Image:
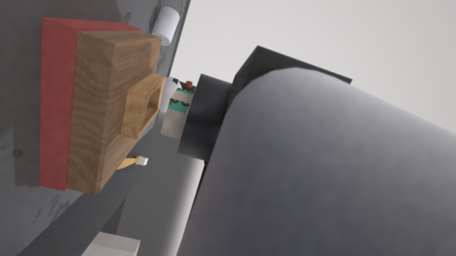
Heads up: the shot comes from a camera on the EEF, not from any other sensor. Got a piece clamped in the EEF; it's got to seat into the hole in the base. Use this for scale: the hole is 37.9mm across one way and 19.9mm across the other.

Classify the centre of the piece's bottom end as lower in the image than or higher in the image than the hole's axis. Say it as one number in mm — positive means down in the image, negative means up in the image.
-2.2

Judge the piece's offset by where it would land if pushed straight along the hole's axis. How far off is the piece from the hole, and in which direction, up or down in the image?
2.2 mm up

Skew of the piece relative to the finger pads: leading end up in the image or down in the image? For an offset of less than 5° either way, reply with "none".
none

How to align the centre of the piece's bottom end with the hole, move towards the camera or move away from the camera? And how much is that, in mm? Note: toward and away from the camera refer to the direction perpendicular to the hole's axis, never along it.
Can't tell exactly from this view: somewhere between 7.0 mm towards and 7.0 mm away. A closer look or another angle would help.
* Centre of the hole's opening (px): [153, 105]
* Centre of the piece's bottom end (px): [170, 106]
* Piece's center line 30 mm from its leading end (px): [218, 121]
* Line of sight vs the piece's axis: 84.0°
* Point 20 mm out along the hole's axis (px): [184, 114]
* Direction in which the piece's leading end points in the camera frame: [-0.95, -0.28, -0.16]
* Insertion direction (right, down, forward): [-0.95, -0.28, -0.14]
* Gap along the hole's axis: 11.0 mm
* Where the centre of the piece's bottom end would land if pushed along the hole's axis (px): [152, 101]
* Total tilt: 0.6°
